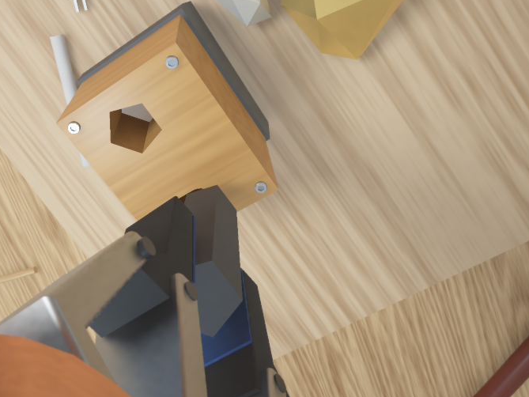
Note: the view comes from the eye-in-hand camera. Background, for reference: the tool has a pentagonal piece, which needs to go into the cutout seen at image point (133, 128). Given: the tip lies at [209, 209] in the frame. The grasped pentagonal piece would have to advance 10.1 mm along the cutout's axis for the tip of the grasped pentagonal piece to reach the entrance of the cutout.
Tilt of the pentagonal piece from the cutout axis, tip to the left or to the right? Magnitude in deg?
right, 5°
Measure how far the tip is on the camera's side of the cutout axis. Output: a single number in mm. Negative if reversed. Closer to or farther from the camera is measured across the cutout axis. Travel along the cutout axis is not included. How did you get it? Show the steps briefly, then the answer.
Tip at [209, 209], cutout at [133, 128]
Gap along the axis ≈ 10.1 mm
Pushed straight in, it lands at [208, 197]
Its miss has a component of 59.5 px further from the camera
Scale that way ≈ 2.11 px/mm
Offset = 59.5 / 2.11 = 28.2 mm
Final answer: -28.2
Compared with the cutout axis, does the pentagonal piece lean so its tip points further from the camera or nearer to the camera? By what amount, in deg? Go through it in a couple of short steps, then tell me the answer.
Tip at [209, 209]
50 mm back along its center line: [204, 255]
If it were straight, that would be at [211, 293]
The difference has a component of 32.6 px nearer to the camera
At about 2.48 px/mm, that's 32.6 / 2.48 = 13.1 mm
Its back end leans asin(13.1 / 50) = 15° that way, so its tip points further from the camera
Final answer: further, 15°
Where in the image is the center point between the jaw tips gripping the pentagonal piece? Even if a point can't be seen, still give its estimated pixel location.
[192, 258]
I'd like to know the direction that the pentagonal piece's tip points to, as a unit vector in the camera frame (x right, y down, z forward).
[0.13, -0.16, 0.98]
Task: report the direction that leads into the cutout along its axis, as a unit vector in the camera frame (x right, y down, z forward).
[0.07, -0.42, 0.90]
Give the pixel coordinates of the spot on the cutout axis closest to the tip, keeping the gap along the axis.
[130, 138]
